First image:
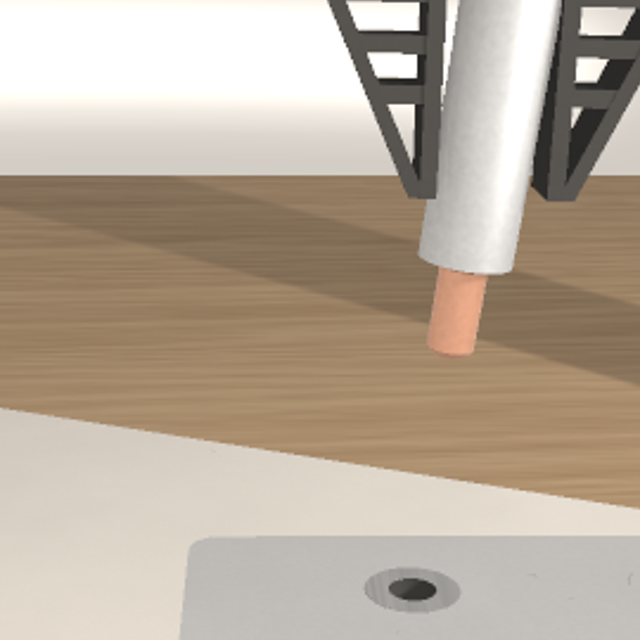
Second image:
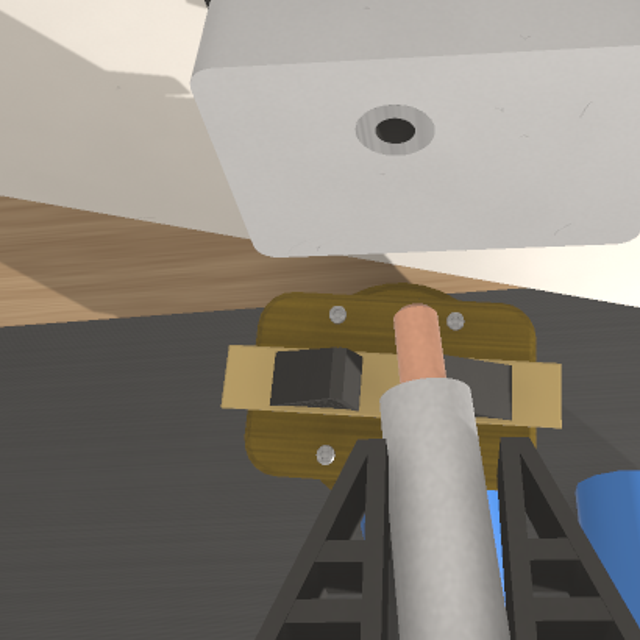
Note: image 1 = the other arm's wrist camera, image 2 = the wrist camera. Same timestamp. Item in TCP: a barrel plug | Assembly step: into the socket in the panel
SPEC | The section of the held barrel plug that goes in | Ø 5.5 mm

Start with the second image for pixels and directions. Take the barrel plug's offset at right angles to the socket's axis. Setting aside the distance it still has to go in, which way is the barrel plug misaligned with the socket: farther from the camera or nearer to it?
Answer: Nearer

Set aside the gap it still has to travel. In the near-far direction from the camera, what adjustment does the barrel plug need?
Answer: Move it farther from the camera.

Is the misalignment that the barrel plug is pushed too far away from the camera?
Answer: No

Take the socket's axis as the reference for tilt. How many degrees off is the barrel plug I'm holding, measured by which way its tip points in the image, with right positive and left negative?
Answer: -6°

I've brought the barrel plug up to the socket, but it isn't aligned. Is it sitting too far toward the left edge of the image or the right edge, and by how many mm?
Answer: The right edge, 2.8 mm

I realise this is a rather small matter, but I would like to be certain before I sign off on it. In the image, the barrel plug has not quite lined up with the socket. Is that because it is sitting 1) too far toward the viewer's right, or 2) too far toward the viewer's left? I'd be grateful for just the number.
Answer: 1

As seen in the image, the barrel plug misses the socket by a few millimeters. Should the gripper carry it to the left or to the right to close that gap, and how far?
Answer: To the left, 2.8 mm
